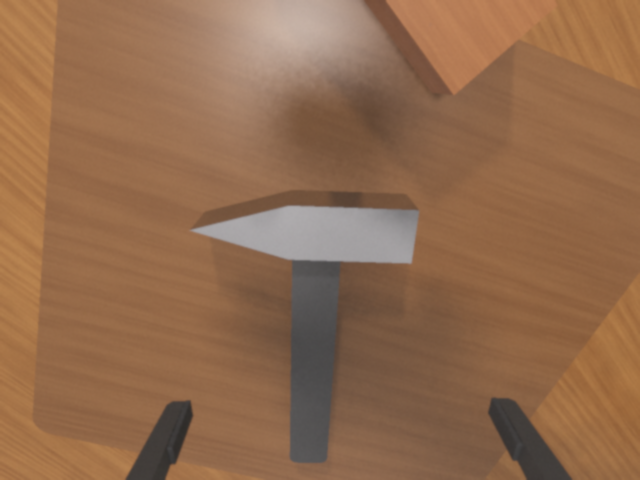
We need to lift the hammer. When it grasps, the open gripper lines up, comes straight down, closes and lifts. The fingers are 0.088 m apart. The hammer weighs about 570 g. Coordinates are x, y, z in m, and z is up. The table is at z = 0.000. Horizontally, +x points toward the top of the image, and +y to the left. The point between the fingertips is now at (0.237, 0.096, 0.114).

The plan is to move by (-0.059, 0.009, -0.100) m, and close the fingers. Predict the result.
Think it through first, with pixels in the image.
Open fingertips: (239, 348) and (386, 347)
Their height above the table: 0.014 m
Way in: clear.
The fingers overlap it by 0.007 m from their tips.
Width at the pads: 0.024 m
Once gripped, the pads press on it head-on.
Weight: about 570 g
Center of mass: (323, 238), 0.072 m horizontally from the middle of where it's gripped
That's more twist than the pads can resist.
Answer: It swings in the fingers, since they grip too far from its center of mass.

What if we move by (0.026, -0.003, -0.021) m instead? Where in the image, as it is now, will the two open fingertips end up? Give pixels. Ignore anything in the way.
(209, 295) and (483, 293)

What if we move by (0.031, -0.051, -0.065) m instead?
(348, 229) and (555, 228)

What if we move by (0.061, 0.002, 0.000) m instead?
(150, 209) and (527, 207)

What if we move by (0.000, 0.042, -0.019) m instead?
(83, 364) and (342, 362)

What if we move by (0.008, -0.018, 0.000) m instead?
(252, 386) and (556, 384)

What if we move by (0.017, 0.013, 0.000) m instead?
(136, 362) and (452, 359)

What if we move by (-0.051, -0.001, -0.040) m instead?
(237, 421) and (434, 419)
